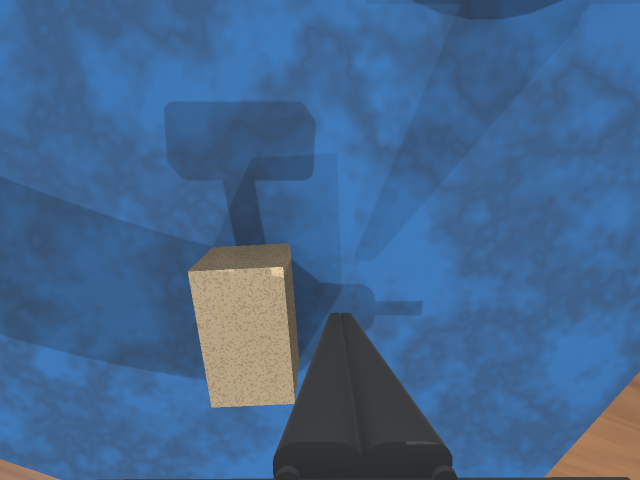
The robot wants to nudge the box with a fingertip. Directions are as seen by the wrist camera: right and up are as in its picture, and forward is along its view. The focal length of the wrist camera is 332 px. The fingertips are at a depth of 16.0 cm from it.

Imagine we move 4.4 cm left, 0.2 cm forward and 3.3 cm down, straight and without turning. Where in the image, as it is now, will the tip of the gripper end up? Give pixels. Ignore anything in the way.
[250, 381]

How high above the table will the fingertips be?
2.5 cm

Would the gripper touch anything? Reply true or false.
true

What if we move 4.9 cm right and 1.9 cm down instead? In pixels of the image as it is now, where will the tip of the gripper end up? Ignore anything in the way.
[442, 356]
